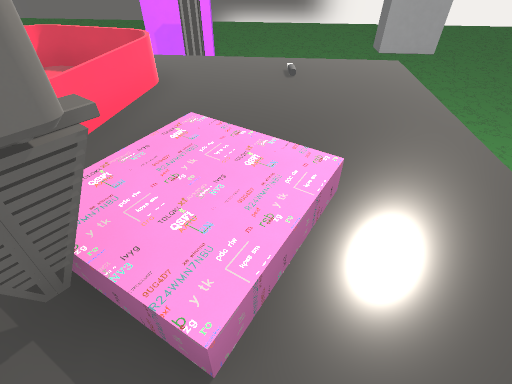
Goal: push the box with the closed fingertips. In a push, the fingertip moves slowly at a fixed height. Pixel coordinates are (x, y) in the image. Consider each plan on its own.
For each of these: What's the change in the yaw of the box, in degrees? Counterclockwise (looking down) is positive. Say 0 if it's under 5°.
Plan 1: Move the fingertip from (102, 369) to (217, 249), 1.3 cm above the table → 17
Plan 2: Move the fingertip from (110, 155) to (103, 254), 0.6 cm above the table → 31
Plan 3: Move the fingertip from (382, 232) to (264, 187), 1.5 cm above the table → 11
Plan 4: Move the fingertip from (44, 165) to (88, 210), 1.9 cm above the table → 13
